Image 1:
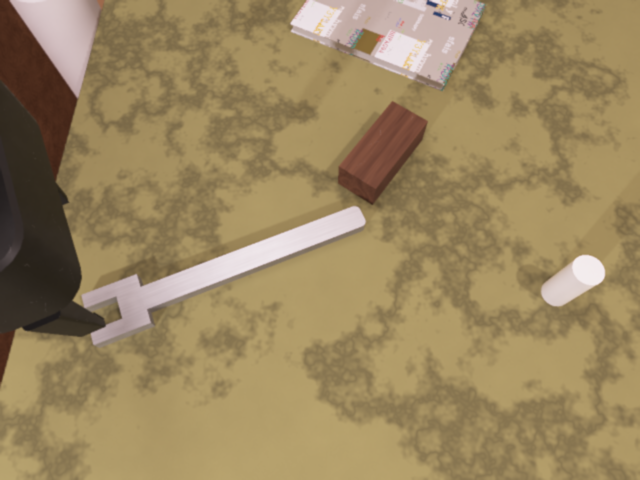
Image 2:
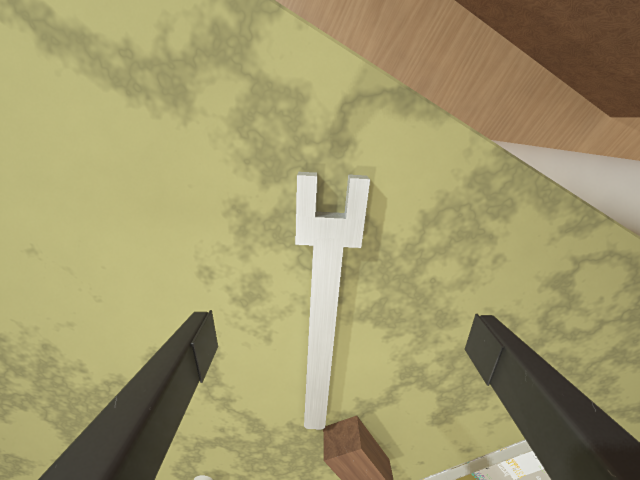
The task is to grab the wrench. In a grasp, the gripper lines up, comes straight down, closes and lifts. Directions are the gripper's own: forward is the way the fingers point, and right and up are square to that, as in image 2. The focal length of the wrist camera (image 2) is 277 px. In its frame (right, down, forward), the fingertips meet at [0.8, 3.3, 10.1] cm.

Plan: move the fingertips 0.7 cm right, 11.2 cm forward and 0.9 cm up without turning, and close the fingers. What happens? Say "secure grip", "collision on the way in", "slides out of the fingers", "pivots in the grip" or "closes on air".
pivots in the grip

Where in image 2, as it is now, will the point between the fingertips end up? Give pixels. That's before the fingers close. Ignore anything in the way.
[341, 211]

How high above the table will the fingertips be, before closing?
0.3 cm
